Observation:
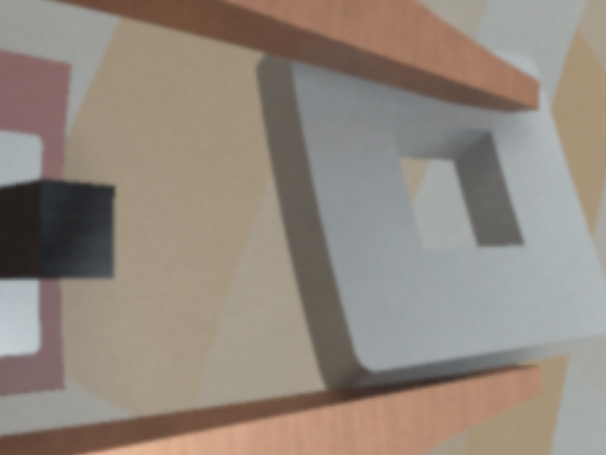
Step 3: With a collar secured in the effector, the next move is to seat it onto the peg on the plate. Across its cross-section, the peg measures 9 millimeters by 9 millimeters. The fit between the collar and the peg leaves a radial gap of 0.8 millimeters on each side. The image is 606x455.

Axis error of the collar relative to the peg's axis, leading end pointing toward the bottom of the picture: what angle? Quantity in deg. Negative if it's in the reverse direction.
23.2
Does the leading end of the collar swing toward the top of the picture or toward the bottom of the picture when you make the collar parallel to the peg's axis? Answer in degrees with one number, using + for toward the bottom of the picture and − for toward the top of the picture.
-23.2
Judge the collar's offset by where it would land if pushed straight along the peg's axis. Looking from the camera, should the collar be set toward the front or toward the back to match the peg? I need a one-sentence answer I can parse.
It should be set toward the front.
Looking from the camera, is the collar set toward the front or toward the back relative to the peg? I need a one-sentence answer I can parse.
It is set toward the back.
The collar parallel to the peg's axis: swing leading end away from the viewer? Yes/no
No
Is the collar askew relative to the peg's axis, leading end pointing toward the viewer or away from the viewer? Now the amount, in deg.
Away, 14.8°
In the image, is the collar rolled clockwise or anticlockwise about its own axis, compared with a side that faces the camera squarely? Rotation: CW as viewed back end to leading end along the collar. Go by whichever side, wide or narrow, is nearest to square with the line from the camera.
Clockwise
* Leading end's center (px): (420, 215)
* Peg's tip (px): (78, 230)
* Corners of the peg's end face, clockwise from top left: (42, 178), (115, 185), (113, 278), (40, 279)
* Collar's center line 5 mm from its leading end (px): (454, 189)
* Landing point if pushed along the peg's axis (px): (170, 230)
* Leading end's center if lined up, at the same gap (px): (323, 212)
